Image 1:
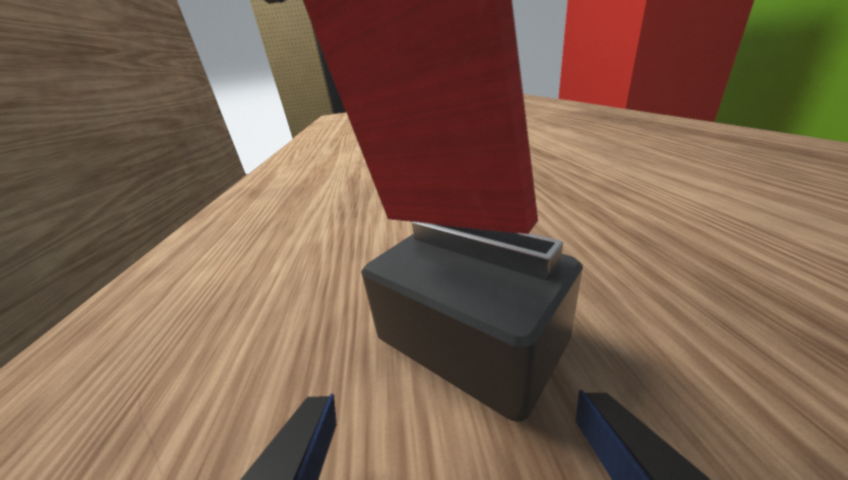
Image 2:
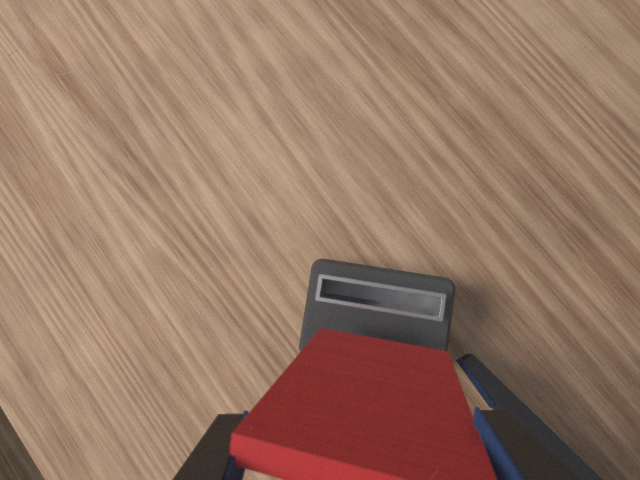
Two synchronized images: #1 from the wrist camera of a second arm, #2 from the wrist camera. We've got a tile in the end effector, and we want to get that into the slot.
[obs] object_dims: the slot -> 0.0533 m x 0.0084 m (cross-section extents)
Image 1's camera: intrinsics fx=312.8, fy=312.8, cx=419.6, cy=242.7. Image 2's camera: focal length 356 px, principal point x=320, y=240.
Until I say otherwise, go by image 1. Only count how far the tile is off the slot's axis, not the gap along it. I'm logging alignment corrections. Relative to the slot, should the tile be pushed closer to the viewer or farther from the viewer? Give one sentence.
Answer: It should be pushed farther from the viewer.
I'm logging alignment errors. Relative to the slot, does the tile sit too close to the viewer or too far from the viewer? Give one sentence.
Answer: It sits too close to the viewer.
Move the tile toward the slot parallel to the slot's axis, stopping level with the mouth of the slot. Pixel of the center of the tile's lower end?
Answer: x=454, y=255
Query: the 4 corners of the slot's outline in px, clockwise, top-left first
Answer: x=417, y=220, x=429, y=212, x=555, y=241, x=545, y=253
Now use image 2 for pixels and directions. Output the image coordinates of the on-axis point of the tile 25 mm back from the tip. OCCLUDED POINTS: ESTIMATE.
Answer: x=376, y=370
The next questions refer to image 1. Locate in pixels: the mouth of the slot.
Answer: x=478, y=229
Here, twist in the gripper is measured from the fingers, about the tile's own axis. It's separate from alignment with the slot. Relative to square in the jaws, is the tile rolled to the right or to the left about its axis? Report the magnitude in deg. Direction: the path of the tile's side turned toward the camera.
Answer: 7.6° left
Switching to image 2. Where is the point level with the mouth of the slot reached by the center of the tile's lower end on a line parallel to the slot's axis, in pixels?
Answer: x=378, y=340
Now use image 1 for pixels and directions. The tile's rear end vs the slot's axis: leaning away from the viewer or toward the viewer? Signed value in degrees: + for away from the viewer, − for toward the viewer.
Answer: -2.0
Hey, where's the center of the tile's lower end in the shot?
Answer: x=451, y=220
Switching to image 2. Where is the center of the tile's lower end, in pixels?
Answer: x=380, y=347
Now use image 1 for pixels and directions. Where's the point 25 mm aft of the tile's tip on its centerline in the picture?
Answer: x=429, y=141
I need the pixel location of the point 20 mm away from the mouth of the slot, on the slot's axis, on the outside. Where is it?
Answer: x=477, y=177
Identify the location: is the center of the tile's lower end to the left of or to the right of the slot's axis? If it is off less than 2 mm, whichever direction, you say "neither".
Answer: Left
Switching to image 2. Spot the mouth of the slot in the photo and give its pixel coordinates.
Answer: x=379, y=297
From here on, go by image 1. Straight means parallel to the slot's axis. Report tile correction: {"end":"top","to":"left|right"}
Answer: {"end":"top","to":"right"}
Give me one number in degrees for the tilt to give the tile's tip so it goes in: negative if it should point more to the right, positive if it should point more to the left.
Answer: +9.9°
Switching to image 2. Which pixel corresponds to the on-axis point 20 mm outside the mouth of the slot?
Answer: x=383, y=301
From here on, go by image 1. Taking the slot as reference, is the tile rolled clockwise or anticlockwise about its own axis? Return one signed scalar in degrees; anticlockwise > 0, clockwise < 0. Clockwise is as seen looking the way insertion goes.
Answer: +1.3
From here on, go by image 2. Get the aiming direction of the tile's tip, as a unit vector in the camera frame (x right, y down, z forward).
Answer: [0.23, -0.02, 0.97]
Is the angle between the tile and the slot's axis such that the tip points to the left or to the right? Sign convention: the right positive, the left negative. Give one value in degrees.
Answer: +8.1
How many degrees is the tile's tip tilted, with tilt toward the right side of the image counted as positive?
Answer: 8.1°
